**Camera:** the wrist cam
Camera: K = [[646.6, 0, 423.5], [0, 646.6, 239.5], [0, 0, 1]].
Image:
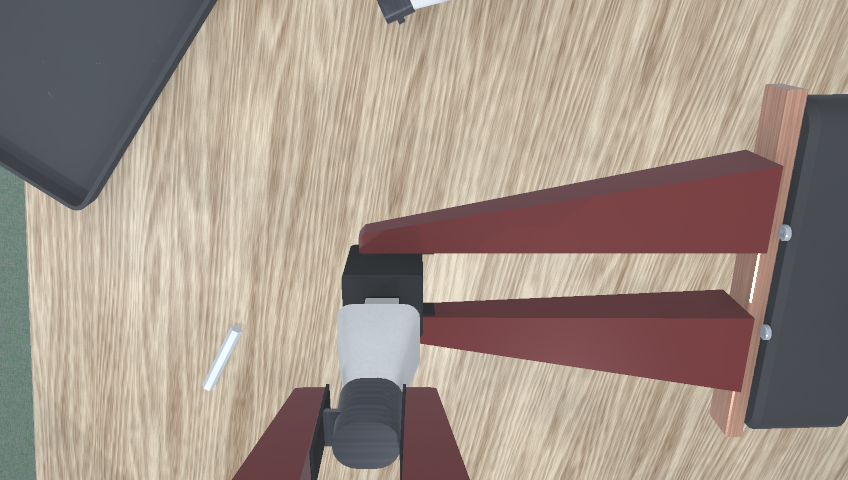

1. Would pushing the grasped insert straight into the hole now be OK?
Yes. It's lined up and straight, so guide it straight in.
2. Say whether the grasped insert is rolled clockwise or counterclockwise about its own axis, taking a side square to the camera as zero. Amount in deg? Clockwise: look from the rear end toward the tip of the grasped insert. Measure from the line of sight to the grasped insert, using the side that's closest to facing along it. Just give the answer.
counterclockwise, 7.4°
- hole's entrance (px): (382, 307)
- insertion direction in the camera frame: [0.00, -0.35, 0.94]
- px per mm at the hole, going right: 3.4
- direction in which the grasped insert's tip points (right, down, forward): [-0.01, -0.35, 0.94]
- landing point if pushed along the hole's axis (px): (382, 307)
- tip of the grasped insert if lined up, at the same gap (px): (382, 307)
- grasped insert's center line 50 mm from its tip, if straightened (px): (370, 409)
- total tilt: 0.2°
